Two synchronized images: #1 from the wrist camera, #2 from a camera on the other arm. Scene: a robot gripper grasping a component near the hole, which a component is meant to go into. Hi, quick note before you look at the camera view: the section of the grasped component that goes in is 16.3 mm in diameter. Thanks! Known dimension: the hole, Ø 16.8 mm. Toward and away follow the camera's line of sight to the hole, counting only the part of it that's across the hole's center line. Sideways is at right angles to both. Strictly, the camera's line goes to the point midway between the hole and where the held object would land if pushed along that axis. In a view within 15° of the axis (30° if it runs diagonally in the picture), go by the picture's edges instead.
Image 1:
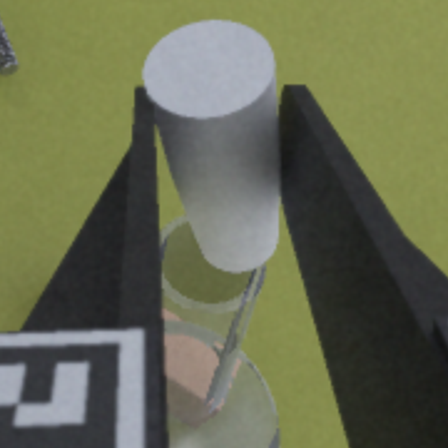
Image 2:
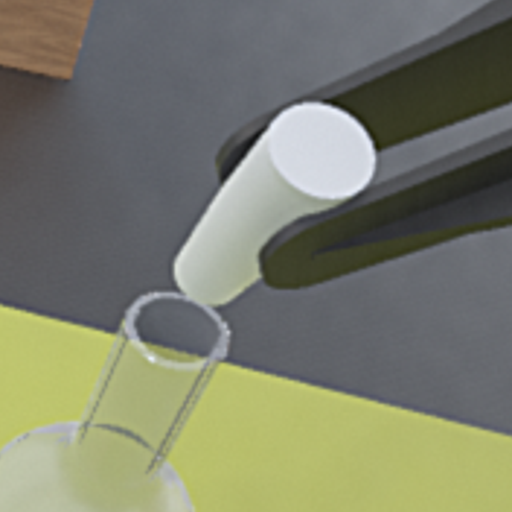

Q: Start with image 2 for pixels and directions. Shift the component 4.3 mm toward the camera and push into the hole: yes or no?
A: No. Tilt the component's back end 10° left and 11° away from the camera, pivoting on its tip. Then make that move, and slide it straight in.
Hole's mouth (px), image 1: [208, 259]
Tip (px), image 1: [238, 237]
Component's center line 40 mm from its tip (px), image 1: [209, 69]
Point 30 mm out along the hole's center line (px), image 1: [237, 148]
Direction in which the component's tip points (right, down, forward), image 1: [0.10, 0.69, 0.71]
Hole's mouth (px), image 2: [177, 329]
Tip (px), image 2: [207, 274]
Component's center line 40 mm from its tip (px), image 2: [320, 152]
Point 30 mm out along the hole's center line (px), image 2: [234, 215]
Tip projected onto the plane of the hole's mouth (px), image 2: [186, 315]
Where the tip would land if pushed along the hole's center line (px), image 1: [227, 276]
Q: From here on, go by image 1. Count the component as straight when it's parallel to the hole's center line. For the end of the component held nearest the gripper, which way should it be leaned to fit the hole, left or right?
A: right
